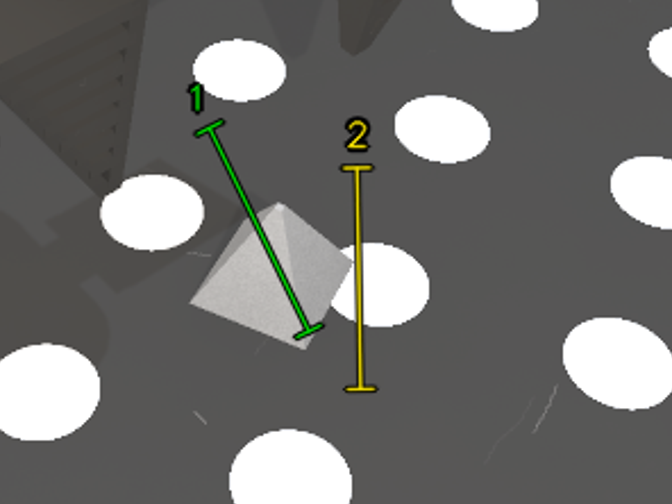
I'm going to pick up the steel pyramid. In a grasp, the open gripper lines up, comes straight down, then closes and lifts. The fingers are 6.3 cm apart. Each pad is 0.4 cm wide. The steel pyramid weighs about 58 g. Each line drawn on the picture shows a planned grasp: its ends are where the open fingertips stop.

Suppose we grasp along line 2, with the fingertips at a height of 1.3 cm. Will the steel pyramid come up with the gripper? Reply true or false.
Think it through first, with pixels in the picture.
Open fingertips: [360, 389] and [357, 167]
Way in: clear.
Between the pads: nothing. They close 0.6 cm to the side of it.
Answer: false
